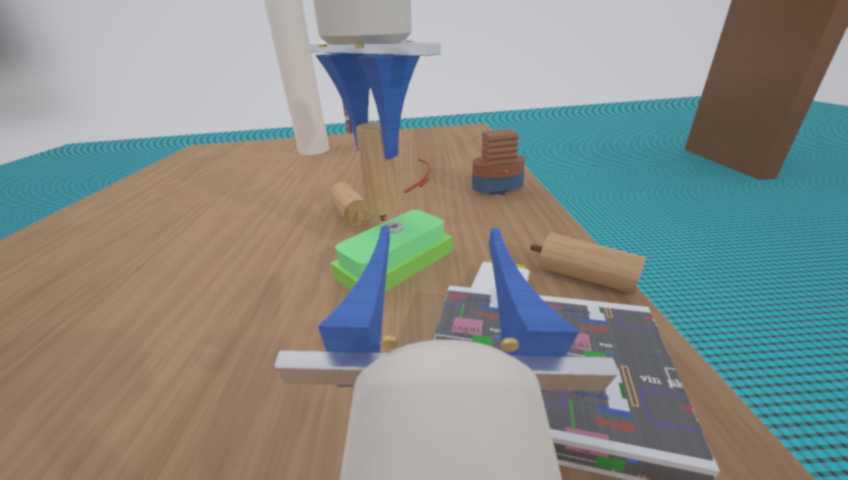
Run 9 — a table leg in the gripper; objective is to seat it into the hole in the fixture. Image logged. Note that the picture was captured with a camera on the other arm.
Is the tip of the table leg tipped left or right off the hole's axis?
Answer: left
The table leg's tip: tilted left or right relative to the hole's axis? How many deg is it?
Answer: 2 degrees left
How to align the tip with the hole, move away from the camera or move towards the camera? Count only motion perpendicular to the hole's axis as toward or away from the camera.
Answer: towards
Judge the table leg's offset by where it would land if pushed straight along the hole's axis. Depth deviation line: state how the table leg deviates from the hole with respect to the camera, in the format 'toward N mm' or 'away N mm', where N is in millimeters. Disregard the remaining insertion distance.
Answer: away 8.3 mm
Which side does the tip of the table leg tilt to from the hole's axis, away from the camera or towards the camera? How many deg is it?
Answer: 2 degrees away
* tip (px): (383, 219)
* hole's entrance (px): (393, 225)
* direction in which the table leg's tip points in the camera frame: [0.03, 0.85, 0.53]
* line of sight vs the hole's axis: 63 degrees
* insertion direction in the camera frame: [0.07, 0.86, 0.50]
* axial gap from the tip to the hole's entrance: 1.8 mm
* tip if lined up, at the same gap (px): (393, 223)
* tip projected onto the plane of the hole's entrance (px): (383, 221)
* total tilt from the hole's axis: 3 degrees
